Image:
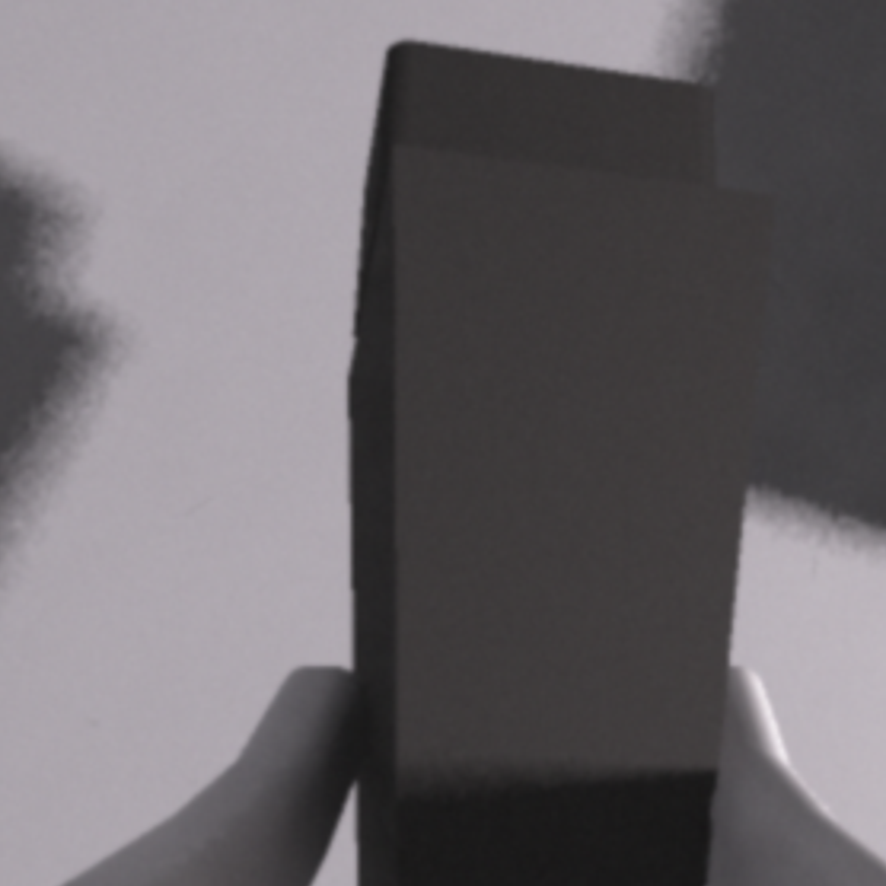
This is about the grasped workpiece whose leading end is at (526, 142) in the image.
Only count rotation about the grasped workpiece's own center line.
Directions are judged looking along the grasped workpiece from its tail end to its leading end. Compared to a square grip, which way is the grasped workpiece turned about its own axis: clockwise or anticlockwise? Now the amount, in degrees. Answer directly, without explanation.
14 degrees clockwise
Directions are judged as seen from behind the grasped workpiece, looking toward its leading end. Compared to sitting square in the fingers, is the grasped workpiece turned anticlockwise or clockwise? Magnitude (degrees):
14 degrees clockwise
